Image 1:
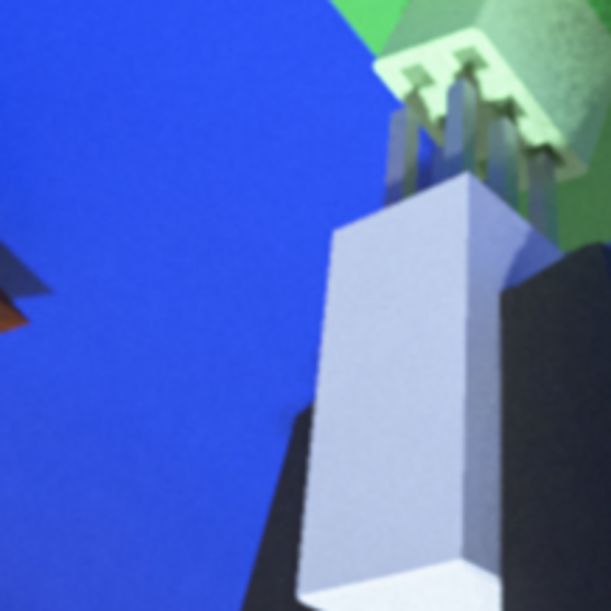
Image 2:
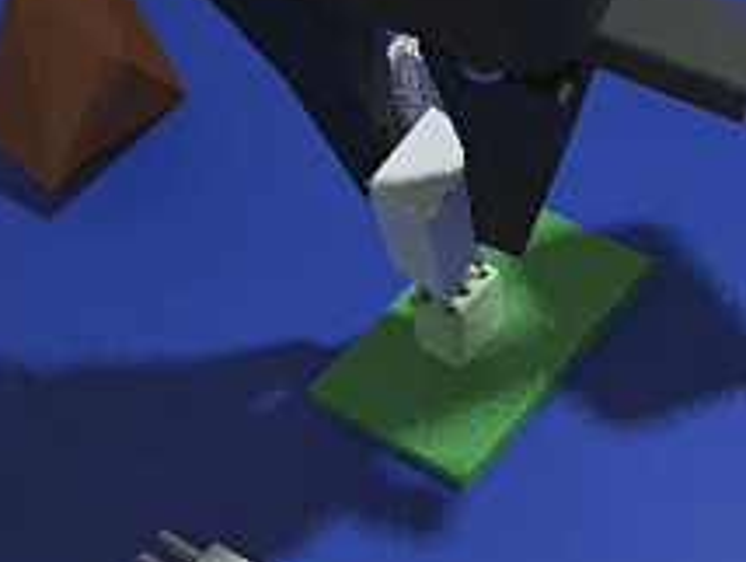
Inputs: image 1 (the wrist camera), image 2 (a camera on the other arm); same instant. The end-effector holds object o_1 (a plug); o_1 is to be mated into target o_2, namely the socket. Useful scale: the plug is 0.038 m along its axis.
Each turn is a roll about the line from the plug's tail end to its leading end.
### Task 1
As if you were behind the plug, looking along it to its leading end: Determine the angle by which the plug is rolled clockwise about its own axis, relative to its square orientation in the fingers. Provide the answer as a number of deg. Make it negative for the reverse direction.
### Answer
+11.5
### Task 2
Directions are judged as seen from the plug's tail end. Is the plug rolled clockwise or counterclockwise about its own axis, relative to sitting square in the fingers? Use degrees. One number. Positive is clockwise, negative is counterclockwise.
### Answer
+11.5
